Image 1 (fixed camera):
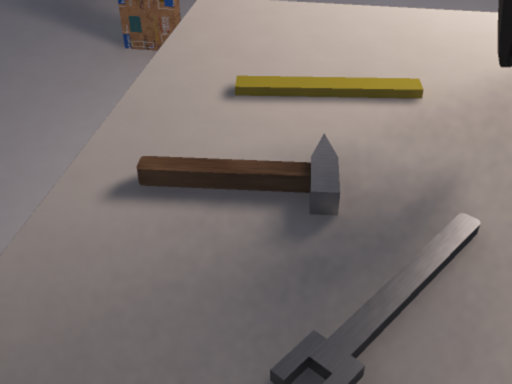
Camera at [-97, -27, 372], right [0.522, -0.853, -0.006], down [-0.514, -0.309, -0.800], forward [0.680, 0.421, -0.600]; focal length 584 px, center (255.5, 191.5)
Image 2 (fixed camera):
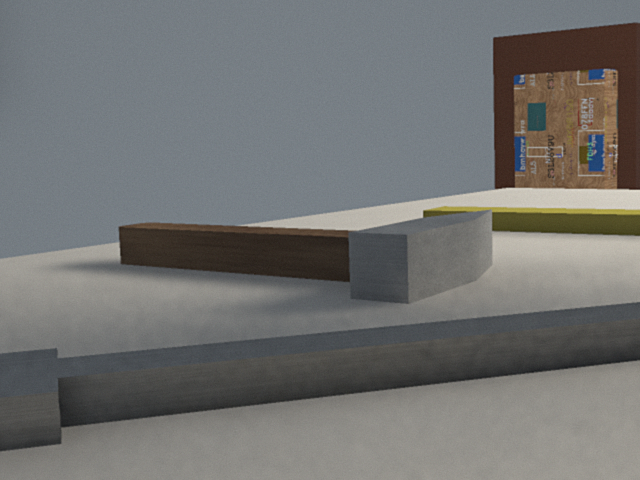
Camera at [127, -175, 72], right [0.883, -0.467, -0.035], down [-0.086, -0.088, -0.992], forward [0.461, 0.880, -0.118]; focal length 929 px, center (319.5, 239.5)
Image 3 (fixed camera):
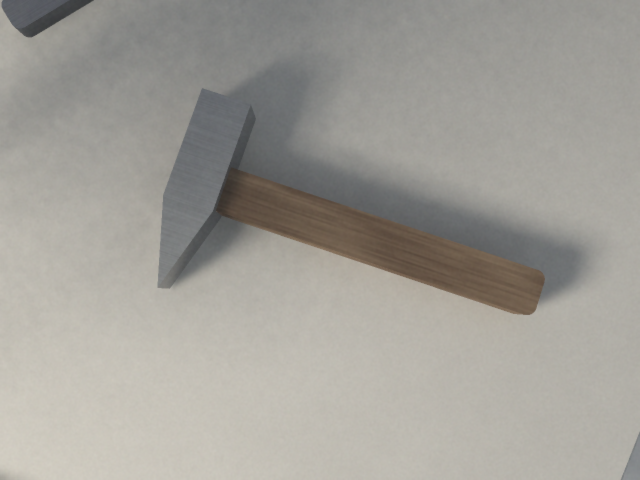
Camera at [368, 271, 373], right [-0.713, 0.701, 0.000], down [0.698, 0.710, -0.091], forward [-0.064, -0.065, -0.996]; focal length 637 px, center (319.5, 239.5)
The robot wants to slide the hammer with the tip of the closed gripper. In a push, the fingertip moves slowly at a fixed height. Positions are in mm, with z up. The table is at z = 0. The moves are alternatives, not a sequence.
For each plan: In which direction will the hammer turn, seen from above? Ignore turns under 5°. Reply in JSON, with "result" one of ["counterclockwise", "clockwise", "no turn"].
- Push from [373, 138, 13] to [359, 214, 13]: {"result": "no turn"}
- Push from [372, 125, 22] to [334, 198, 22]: {"result": "clockwise"}
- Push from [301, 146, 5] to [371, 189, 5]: {"result": "no turn"}
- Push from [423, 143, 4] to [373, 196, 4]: {"result": "counterclockwise"}
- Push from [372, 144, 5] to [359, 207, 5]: {"result": "no turn"}
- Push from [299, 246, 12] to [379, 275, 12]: {"result": "clockwise"}
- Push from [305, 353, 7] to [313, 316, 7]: {"result": "no turn"}
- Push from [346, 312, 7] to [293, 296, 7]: {"result": "counterclockwise"}
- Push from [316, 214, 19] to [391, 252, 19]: {"result": "clockwise"}
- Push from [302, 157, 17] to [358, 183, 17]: {"result": "no turn"}
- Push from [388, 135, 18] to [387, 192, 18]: {"result": "counterclockwise"}
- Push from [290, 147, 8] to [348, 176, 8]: {"result": "no turn"}
